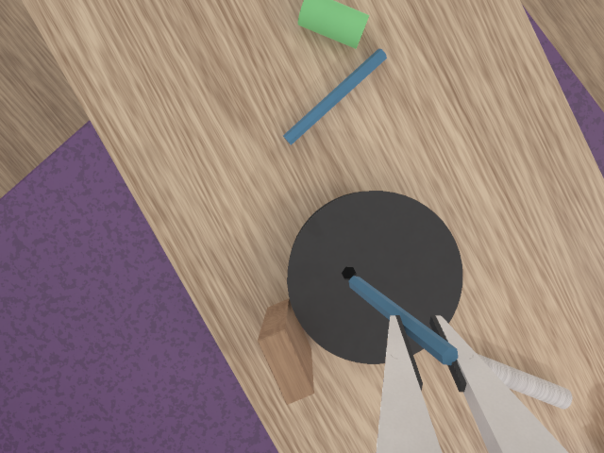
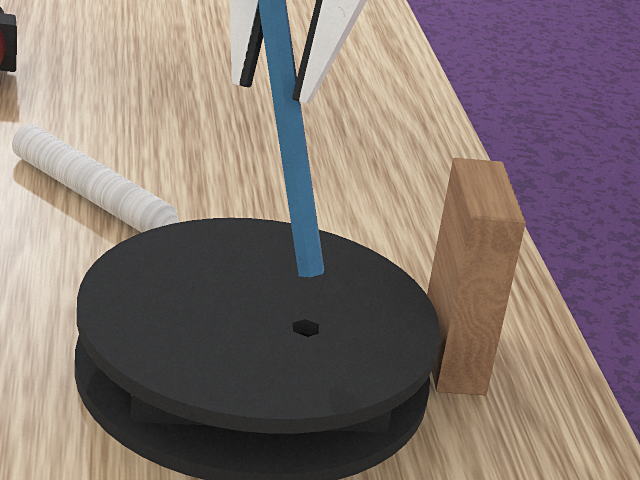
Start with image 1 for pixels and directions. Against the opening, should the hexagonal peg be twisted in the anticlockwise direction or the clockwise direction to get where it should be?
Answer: anticlockwise
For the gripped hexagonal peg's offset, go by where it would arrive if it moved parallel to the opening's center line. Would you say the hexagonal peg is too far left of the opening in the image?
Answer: No
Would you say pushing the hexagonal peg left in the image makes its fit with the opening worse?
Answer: No
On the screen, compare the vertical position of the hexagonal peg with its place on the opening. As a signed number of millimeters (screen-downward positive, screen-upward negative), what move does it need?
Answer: -1.3 mm
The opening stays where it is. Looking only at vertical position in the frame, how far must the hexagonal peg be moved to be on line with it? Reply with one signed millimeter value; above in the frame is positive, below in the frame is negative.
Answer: +1.3 mm
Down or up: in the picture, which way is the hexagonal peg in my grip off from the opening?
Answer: down
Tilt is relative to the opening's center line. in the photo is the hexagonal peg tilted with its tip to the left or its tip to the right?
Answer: left
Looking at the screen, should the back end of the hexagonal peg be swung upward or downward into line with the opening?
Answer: upward
